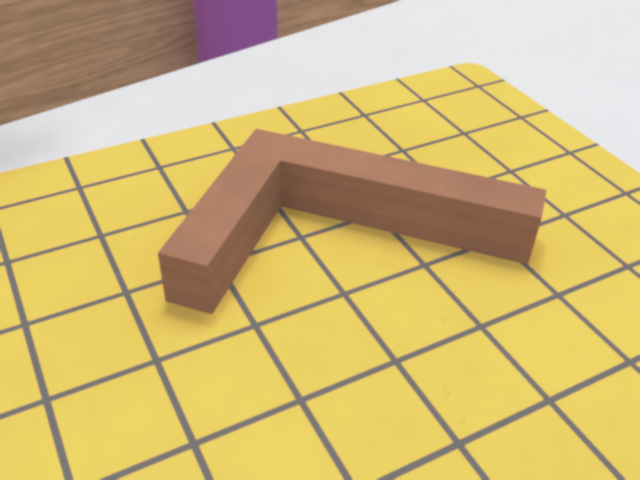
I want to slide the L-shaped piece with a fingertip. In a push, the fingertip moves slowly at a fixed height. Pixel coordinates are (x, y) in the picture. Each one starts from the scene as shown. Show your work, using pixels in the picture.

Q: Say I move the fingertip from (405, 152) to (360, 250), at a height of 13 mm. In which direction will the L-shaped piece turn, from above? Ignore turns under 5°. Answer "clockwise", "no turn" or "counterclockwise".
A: Center of mass: (331, 204)
Looking along the push, its line passes 23 mm left of the center of mass.
Pushing on the left turns it clockwise.
Answer: clockwise

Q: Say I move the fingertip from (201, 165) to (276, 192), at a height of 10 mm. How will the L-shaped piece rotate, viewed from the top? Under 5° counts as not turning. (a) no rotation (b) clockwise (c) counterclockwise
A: Center of mass: (331, 204)
The line of the push goes through the center of mass.
That leaves almost no lever to turn it.
Answer: a

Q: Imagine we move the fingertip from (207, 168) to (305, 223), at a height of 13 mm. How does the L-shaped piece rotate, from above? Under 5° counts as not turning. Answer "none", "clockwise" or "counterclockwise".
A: Center of mass: (331, 204)
Looking along the push, its line passes 18 mm right of the center of mass.
Pushing on the right turns it counterclockwise.
Answer: counterclockwise

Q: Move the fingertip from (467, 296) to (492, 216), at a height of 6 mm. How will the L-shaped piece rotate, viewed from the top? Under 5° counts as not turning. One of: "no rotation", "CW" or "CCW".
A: Center of mass: (331, 204)
Looking along the push, its line passes 77 mm right of the center of mass.
Pushing on the right turns it counterclockwise.
Answer: CCW

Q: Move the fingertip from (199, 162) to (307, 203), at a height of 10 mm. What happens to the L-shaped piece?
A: Center of mass: (331, 204)
The line of the push goes through the center of mass.
That leaves almost no lever to turn it.
Answer: It slides along with almost no turn.

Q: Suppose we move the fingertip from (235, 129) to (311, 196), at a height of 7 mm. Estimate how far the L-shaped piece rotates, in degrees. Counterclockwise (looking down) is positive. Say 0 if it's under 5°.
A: Center of mass: (331, 204)
Looking along the push, its line passes 2 mm left of the center of mass.
The fingertip meets that side 55° from head-on, so it slides along it, and the force ends up right of the center of mass.
That turns it counterclockwise.
Answer: 15

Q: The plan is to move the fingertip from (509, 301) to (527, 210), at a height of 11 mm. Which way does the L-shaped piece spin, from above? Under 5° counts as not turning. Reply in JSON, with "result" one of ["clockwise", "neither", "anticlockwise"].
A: Center of mass: (331, 204)
Looking along the push, its line passes 94 mm right of the center of mass.
Pushing on the right turns it counterclockwise.
Answer: {"result": "anticlockwise"}

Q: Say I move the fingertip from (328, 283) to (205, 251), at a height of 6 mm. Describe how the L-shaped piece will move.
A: Center of mass: (331, 204)
Looking along the push, its line passes 45 mm left of the center of mass.
Pushing on the left turns it clockwise.
Answer: It slides, and turns clockwise by about 15° (seen from above).
